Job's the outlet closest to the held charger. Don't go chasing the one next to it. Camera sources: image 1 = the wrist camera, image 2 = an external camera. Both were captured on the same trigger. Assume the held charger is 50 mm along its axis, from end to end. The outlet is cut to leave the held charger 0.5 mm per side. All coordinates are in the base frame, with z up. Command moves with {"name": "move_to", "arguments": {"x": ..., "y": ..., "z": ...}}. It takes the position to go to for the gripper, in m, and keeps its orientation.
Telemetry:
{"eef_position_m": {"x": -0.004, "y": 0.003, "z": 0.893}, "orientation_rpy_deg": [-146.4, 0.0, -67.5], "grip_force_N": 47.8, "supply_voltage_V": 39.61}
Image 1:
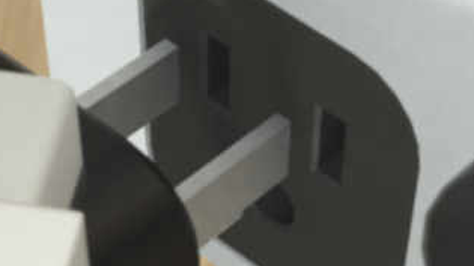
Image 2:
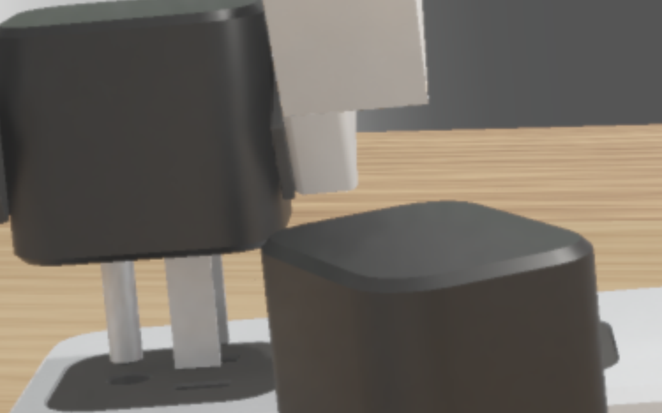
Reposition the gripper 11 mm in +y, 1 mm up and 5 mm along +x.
{"name": "move_to", "arguments": {"x": 0.001, "y": 0.014, "z": 0.894}}

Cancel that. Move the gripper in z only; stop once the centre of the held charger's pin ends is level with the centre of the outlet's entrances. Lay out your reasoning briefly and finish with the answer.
Now at {"x": -0.004, "y": 0.003, "z": 0.893}
Move by {"x": 0.000, "y": 0.000, "z": -0.001}
x: -0.004 + 0.000 = -0.004
y: 0.003 + 0.000 = 0.003
z: 0.893 - 0.001 = 0.892
Answer: {"name": "move_to", "arguments": {"x": -0.004, "y": 0.003, "z": 0.892}}
